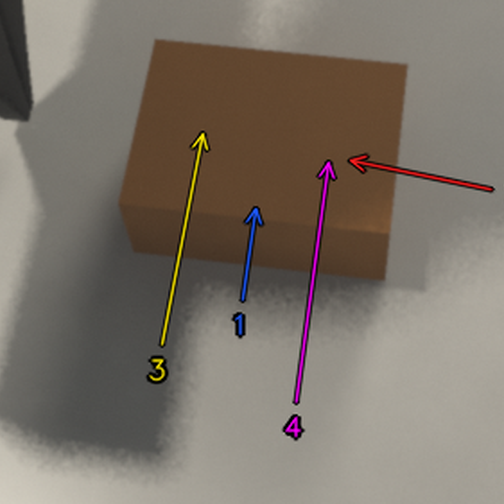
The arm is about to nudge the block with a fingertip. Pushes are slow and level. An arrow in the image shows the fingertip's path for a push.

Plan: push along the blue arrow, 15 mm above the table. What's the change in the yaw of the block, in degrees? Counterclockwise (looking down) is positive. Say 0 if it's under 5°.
0
